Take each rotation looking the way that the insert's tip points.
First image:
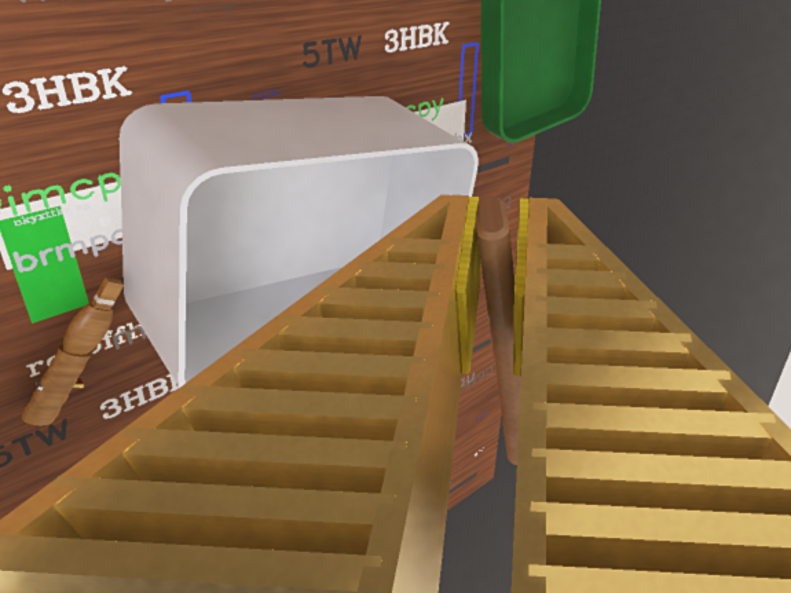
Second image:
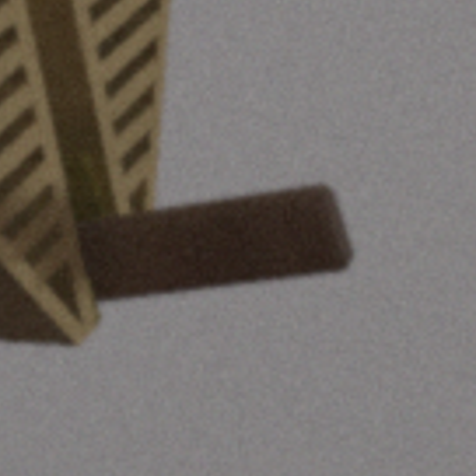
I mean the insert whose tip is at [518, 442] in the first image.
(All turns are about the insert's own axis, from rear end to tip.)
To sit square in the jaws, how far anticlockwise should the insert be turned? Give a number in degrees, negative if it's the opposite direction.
-9
